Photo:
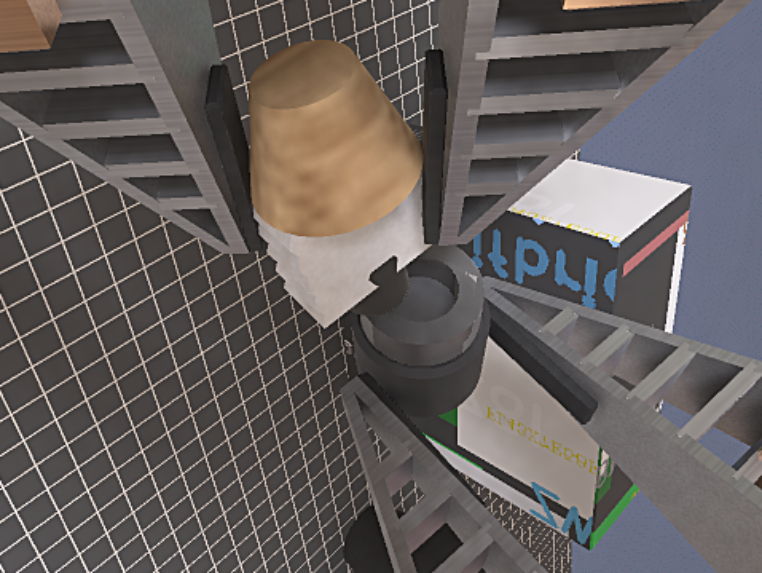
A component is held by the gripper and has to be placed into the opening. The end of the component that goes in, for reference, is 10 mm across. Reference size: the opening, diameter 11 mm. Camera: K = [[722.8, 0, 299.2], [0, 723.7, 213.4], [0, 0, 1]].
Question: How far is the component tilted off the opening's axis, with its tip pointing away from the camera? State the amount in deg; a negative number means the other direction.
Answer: -7

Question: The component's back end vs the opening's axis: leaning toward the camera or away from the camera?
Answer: Away

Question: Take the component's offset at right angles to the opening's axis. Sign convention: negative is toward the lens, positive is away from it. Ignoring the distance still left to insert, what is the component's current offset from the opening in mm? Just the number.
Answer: -2.5

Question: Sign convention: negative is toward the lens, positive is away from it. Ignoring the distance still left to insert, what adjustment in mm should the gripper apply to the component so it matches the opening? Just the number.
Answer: 2.5

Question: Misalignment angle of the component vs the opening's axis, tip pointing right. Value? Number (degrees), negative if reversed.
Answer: 10

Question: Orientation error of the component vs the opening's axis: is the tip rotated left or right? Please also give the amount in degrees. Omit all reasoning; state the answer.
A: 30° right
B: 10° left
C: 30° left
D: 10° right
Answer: D

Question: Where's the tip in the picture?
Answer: (374, 287)

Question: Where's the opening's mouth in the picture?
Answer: (420, 287)

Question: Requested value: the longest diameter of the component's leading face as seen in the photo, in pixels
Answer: 68

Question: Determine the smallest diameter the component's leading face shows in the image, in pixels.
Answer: 53

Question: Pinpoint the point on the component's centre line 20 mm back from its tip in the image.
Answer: (339, 186)

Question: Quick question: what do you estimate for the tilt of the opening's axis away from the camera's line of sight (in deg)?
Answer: 31

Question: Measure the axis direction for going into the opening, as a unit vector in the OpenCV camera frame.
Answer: [0.12, 0.59, 0.80]

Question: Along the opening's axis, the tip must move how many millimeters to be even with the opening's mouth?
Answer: 4.4 mm

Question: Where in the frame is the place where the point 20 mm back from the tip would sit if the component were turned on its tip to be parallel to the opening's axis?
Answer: (367, 199)

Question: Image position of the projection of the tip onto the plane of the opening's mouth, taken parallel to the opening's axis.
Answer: (375, 303)

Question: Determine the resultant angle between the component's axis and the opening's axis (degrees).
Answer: 12
